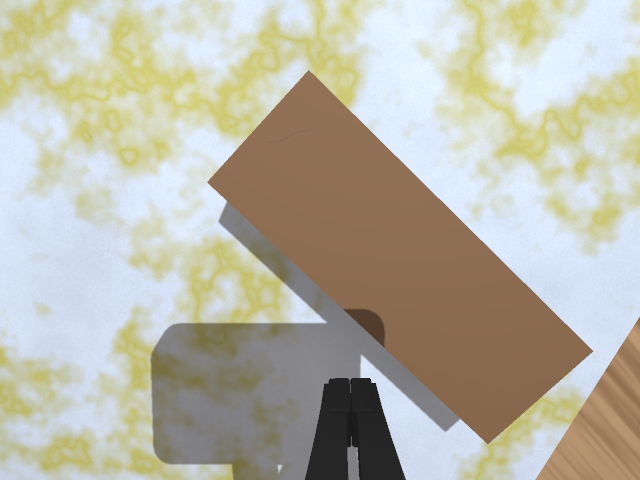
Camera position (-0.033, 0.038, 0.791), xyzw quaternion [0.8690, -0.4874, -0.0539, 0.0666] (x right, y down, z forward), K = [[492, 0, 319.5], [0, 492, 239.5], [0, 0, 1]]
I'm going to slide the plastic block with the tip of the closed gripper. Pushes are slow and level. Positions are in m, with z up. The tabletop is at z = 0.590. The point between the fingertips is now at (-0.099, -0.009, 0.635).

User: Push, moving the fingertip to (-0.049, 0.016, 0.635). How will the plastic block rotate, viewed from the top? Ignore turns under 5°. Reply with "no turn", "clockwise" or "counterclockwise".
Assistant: clockwise

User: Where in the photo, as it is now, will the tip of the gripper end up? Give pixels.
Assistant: (367, 235)

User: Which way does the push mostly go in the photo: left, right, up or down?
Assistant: up

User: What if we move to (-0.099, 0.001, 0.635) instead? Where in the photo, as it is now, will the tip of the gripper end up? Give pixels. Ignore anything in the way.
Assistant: (326, 381)

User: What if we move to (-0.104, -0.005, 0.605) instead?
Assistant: (334, 364)

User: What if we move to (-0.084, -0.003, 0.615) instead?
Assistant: (356, 331)
